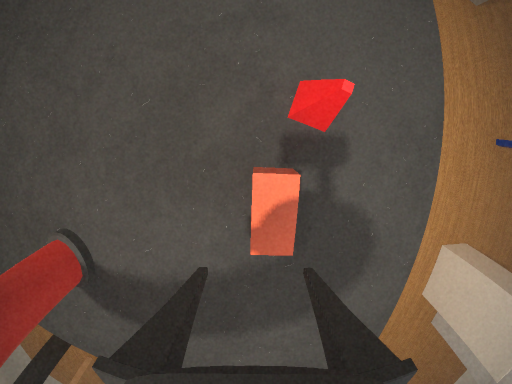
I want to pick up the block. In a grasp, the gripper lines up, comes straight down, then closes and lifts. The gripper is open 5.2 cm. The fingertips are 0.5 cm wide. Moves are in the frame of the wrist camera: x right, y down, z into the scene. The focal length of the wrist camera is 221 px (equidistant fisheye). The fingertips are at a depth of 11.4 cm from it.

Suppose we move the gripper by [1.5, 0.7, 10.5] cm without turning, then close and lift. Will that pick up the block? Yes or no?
Yes
